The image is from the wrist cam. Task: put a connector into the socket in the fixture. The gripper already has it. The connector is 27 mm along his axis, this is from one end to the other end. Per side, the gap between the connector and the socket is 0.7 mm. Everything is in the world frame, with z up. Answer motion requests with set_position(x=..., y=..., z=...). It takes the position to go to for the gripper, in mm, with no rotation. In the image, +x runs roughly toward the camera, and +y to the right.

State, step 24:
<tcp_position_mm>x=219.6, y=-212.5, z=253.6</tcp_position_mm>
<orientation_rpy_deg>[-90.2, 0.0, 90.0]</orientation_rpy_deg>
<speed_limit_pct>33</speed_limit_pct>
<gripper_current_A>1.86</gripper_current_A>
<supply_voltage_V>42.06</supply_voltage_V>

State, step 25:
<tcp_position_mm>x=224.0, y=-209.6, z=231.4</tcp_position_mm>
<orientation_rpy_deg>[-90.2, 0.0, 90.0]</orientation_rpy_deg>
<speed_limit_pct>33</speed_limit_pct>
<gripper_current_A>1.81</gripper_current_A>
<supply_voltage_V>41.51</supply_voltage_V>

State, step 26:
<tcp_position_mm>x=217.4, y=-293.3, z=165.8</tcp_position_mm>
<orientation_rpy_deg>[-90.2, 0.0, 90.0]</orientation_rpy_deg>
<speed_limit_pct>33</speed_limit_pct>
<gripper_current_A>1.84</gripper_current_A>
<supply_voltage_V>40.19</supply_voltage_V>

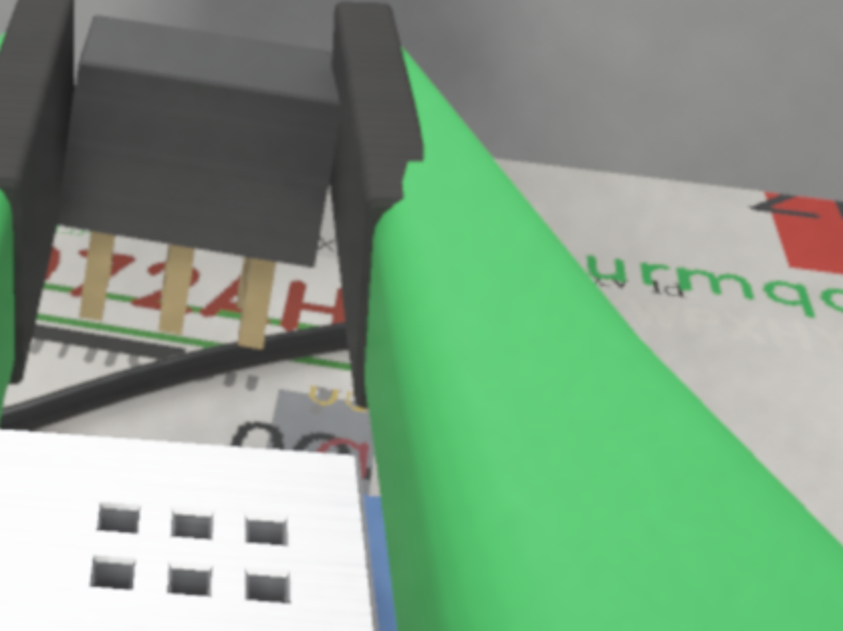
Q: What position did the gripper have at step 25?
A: x=224.0, y=-209.6, z=231.4
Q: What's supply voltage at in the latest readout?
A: 40.19 V
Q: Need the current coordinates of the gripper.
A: x=217.4, y=-293.3, z=165.8
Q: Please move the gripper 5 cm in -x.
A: set_position(x=167.4, y=-293.3, z=165.8)
